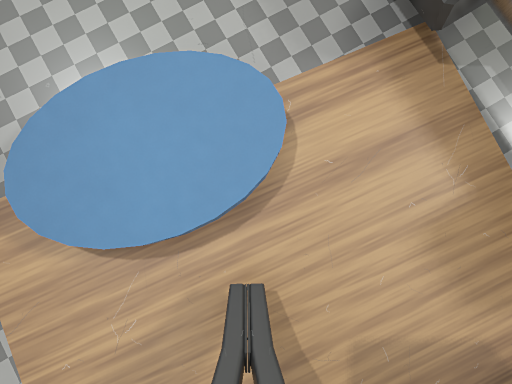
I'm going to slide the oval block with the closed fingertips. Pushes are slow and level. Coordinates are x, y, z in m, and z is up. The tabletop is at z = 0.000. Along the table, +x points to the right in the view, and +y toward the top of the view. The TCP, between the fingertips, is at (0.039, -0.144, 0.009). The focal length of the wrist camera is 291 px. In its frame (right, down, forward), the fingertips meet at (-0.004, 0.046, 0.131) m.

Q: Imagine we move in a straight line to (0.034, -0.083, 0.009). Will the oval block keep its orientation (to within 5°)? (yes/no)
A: no

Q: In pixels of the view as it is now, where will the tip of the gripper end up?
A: (236, 161)

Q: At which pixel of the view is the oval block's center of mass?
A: (154, 150)
